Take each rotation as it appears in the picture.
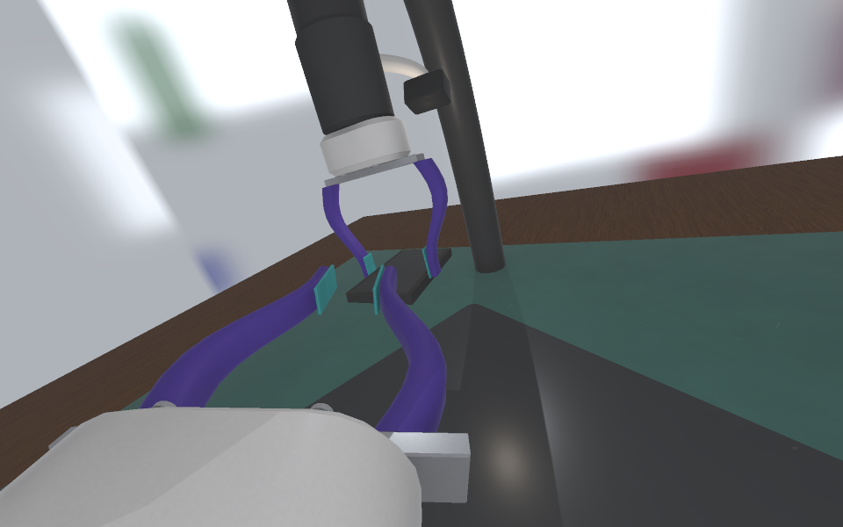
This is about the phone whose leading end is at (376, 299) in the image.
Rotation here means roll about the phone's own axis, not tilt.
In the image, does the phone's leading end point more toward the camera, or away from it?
toward
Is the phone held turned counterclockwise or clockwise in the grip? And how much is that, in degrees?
5.5 deg clockwise
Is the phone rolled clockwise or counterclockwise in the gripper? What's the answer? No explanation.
clockwise
